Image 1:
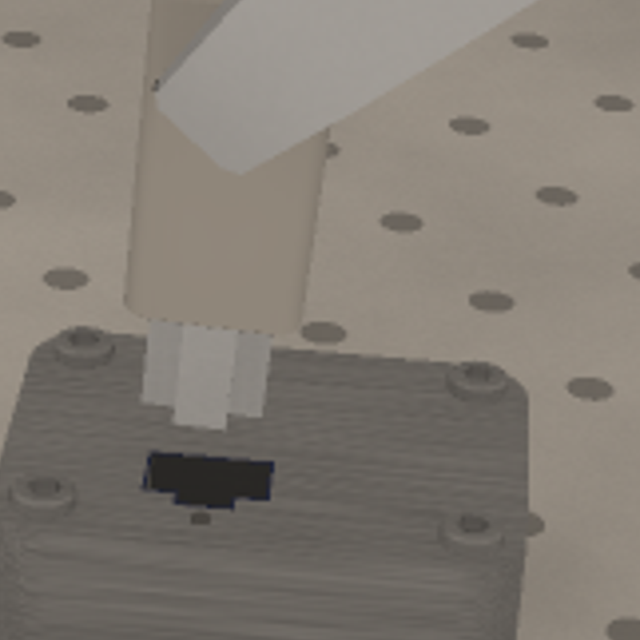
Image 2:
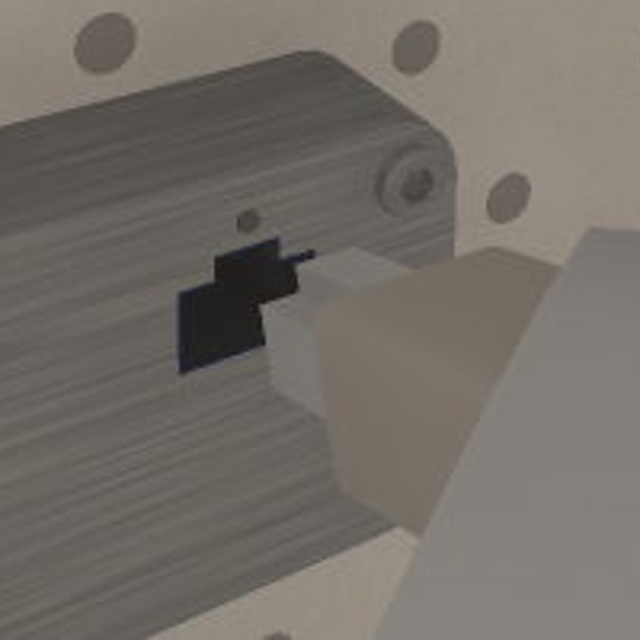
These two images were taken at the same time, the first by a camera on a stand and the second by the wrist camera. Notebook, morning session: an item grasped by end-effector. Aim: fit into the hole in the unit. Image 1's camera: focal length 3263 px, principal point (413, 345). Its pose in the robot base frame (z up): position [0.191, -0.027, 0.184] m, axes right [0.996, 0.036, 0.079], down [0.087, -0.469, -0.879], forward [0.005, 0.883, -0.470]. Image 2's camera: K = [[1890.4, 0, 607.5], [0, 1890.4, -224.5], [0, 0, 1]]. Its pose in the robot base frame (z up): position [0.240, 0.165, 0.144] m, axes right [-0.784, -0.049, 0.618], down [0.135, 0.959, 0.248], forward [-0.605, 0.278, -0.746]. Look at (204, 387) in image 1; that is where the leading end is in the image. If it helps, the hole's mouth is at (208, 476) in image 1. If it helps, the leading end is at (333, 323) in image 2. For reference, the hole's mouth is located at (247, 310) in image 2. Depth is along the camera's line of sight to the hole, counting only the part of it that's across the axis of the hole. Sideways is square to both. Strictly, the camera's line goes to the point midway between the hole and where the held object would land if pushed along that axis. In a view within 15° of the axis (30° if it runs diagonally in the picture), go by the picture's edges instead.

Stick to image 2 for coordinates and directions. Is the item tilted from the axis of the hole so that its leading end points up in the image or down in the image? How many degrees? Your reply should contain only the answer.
down, 7.6°
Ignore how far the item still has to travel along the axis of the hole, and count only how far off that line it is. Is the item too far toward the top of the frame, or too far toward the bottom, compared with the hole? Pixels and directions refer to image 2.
Too far toward the top
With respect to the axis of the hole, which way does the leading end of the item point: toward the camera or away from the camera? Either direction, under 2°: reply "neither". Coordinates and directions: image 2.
away
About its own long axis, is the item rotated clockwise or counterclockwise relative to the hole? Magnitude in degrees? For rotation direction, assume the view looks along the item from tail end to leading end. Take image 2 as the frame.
counterclockwise, 0.7°
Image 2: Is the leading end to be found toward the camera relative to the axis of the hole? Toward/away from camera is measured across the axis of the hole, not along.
yes
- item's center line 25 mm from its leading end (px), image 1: (227, 199)
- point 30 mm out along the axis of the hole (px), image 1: (224, 206)
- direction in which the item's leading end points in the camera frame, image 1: [-0.13, 0.69, 0.71]
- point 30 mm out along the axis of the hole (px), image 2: (445, 501)
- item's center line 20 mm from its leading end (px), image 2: (458, 381)
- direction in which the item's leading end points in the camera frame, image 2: [-0.56, 0.04, 0.83]
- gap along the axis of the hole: 13 mm
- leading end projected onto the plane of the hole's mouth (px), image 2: (253, 250)
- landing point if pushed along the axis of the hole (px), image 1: (198, 504)
